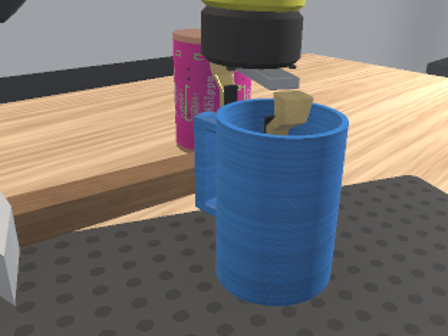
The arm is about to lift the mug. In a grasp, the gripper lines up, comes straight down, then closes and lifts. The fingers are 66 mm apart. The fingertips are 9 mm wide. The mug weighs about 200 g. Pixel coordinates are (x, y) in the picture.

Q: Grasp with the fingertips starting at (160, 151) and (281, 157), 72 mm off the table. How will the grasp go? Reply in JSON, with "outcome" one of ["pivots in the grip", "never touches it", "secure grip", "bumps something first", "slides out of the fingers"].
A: {"outcome": "secure grip"}
